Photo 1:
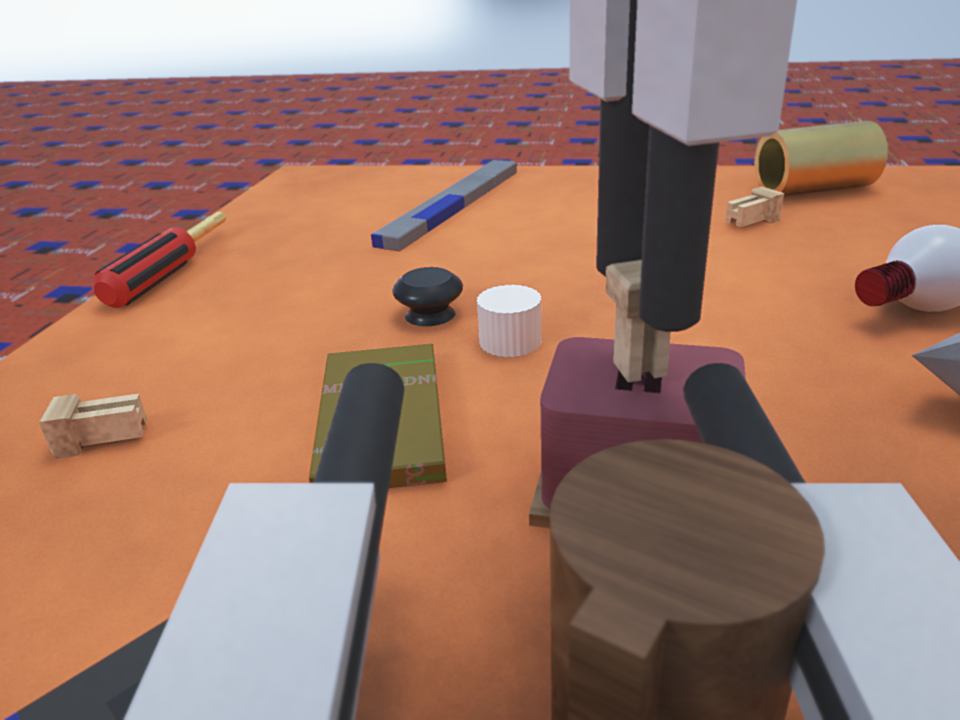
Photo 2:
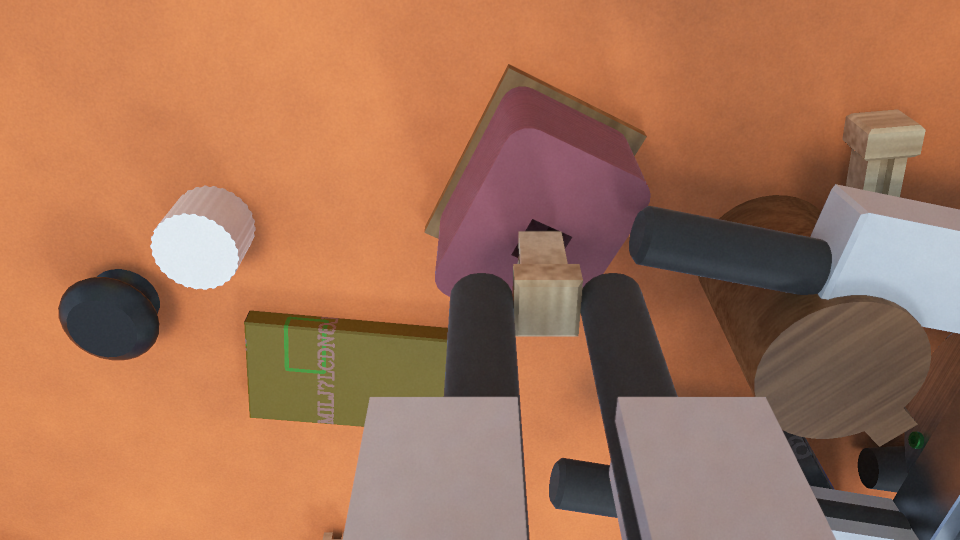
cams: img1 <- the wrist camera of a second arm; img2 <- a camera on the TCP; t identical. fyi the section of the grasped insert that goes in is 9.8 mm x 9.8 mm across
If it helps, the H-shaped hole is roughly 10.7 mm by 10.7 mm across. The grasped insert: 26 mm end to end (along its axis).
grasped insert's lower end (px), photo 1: (639, 368)
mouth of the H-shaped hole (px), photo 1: (639, 379)
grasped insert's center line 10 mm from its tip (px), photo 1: (642, 332)
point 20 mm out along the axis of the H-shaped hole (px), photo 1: (643, 306)
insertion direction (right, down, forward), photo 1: [0.05, 0.86, 0.50]
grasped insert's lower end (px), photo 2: (539, 250)
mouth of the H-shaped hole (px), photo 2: (541, 246)
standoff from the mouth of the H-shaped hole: 2.6 mm
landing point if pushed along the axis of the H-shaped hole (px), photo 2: (538, 244)
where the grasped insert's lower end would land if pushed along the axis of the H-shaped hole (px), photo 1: (639, 378)
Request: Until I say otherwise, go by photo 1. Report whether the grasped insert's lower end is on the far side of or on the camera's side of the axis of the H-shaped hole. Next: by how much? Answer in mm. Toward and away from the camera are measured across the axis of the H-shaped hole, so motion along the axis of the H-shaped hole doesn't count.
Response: far side, 0.8 mm
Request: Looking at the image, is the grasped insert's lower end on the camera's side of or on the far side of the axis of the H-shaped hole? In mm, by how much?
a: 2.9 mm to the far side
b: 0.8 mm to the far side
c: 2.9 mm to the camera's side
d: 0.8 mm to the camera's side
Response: b
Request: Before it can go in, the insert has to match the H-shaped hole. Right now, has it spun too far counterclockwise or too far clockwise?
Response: counterclockwise
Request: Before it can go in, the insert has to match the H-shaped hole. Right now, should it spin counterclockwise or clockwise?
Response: clockwise
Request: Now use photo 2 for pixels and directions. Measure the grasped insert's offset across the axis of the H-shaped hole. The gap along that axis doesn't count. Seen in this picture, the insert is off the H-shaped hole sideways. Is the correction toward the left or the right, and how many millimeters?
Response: Toward the right, 0.7 mm
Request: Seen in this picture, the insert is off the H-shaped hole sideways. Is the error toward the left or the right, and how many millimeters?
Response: Toward the left, 0.7 mm
